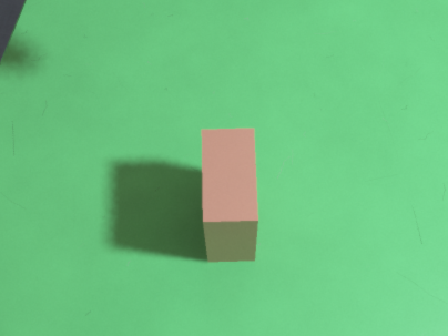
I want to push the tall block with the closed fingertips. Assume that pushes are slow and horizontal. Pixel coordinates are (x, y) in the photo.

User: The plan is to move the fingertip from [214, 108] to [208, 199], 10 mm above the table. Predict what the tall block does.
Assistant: It slides, and turns counterclockwise by about 25° (seen from above).

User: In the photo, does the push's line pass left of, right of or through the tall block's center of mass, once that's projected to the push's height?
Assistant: Left of it

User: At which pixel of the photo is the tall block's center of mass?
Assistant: [229, 198]
